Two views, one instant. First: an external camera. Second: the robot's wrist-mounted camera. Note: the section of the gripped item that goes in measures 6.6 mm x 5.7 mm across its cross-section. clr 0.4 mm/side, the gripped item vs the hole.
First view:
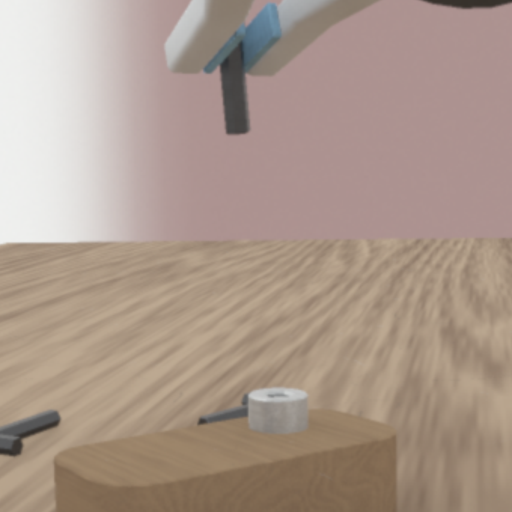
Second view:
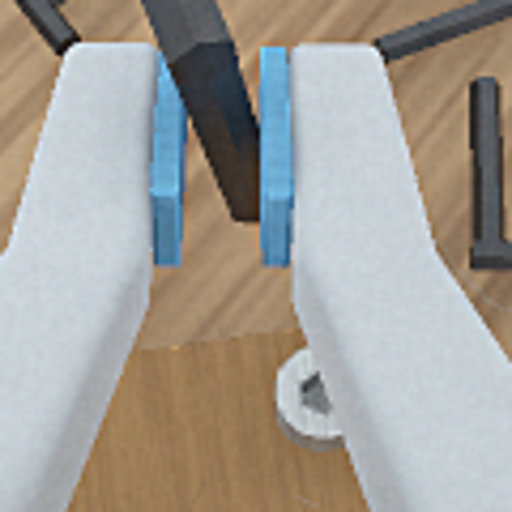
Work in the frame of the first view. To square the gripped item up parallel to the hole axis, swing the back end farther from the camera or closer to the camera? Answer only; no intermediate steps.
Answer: farther
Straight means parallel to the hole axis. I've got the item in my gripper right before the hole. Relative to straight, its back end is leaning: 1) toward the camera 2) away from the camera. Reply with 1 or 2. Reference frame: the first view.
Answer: 1
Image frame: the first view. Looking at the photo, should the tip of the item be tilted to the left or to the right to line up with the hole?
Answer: To the left.
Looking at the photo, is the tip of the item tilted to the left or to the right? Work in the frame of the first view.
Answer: To the right.
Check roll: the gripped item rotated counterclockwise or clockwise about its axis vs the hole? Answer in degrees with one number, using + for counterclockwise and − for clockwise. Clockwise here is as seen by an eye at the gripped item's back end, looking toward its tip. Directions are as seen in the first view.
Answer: +11
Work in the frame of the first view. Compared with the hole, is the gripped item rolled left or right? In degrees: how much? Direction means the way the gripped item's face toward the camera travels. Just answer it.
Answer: right, 11 degrees
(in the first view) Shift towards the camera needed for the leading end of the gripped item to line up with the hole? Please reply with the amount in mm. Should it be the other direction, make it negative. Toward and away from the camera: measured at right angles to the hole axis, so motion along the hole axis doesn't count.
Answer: -5.4
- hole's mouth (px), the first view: x=277, y=393
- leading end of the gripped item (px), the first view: x=238, y=133
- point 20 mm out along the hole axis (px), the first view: x=276, y=319
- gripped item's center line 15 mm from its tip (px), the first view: x=232, y=74
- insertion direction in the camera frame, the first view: [0.03, 0.99, 0.12]
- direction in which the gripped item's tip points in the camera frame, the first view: [0.12, 0.96, 0.24]
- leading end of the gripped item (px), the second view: x=253, y=200
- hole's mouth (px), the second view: x=324, y=389
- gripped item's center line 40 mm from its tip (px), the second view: x=186, y=21
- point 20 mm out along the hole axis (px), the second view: x=329, y=346
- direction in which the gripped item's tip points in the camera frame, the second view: [0.16, 0.41, 0.90]
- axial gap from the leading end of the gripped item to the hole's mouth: 69.1 mm
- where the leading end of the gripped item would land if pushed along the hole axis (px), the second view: x=258, y=394
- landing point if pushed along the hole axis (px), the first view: x=244, y=398
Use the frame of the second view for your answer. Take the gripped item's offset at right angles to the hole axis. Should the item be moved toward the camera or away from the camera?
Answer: away from the camera
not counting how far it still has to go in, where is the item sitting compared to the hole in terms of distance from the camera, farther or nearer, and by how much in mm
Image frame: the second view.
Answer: nearer, 1.4 mm
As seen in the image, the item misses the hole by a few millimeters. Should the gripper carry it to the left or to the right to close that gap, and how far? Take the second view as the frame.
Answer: To the right, 10.3 mm
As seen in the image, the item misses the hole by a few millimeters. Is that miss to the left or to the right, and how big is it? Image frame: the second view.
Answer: To the left, 10.3 mm
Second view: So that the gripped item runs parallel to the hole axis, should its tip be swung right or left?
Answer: left
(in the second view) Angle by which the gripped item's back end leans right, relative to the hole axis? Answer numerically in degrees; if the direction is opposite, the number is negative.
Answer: -7
